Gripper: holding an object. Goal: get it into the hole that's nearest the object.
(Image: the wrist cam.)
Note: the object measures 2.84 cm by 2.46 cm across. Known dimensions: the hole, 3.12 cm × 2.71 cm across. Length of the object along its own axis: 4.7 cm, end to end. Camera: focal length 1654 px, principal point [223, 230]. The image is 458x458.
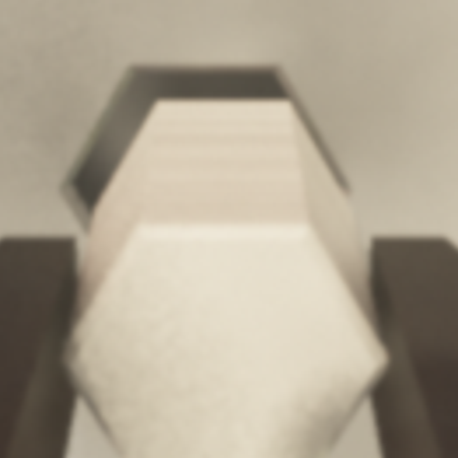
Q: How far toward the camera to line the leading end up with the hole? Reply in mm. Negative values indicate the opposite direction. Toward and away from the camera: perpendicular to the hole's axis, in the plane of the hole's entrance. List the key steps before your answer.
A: Leading end at [223, 205], hole at [205, 190]
Gap along the axis ≈ 3.6 mm
Pushed straight in, it lands at [223, 196]
Its miss has a component of 6.3 px away from the camera
Scale that way ≈ 8.42 px/mm
Offset = 6.3 / 8.42 = 0.7 mm
Answer: 0.7
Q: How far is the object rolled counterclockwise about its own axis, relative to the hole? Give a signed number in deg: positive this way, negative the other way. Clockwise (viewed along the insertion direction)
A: 0
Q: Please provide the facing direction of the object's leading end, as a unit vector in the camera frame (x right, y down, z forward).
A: [0.00, -0.31, 0.95]
